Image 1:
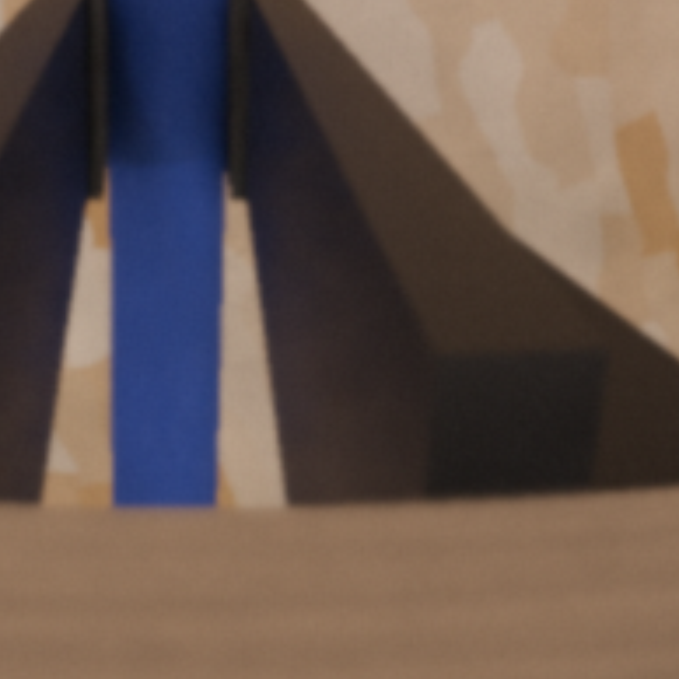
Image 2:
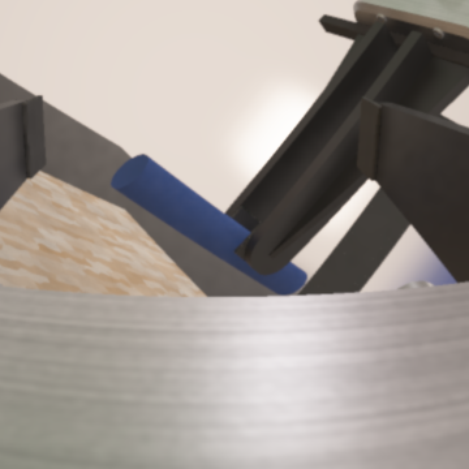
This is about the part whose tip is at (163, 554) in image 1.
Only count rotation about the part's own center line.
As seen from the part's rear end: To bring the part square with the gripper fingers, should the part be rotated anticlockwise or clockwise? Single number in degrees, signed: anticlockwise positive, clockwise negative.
-30
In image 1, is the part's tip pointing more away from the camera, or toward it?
Away
